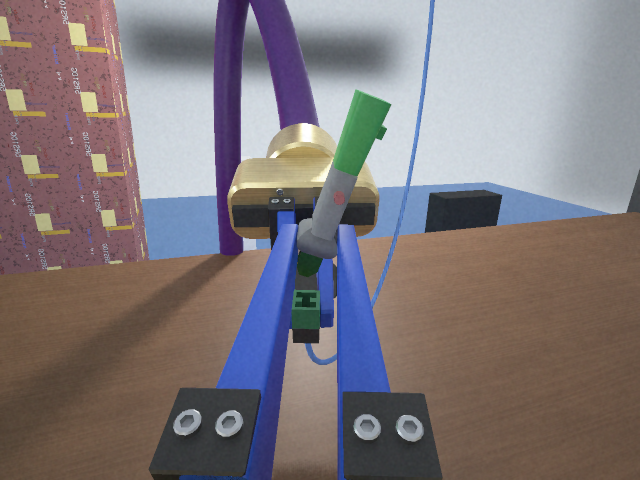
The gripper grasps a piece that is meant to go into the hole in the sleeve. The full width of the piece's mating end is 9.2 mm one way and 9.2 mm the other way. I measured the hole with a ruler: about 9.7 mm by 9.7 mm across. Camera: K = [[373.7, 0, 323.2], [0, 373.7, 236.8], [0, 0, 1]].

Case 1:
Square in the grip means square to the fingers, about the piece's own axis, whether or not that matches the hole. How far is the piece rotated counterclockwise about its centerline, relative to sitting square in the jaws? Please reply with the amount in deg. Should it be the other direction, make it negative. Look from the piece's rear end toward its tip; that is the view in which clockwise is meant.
2

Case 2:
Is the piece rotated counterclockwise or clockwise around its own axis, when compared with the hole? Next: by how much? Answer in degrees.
0°

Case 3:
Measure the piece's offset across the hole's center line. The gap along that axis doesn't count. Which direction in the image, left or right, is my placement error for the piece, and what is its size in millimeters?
Left, 0.8 mm

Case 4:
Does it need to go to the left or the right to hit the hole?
right

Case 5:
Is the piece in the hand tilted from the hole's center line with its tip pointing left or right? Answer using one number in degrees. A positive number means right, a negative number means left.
-20

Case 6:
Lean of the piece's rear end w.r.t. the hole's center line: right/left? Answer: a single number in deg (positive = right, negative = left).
20

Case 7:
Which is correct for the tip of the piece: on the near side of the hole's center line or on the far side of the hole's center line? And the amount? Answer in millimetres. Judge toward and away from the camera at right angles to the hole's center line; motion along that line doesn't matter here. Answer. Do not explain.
near side, 4.8 mm

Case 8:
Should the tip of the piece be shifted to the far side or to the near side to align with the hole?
far side

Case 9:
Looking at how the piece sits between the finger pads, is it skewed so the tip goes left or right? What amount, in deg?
left, 20°

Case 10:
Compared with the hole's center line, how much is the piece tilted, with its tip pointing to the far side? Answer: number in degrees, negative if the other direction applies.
-10

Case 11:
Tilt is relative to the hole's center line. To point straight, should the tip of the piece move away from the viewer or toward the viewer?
away

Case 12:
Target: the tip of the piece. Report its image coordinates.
[303, 273]

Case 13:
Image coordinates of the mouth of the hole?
[306, 299]

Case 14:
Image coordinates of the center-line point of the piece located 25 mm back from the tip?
[323, 222]

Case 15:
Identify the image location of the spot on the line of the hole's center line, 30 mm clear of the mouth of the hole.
[304, 249]

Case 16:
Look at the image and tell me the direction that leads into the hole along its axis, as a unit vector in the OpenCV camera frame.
[-0.01, 0.81, 0.59]

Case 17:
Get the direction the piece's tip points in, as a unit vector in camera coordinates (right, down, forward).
[-0.34, 0.86, 0.39]

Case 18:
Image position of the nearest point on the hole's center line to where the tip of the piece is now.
[305, 266]

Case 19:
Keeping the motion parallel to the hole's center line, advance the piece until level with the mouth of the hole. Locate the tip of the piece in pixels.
[304, 307]
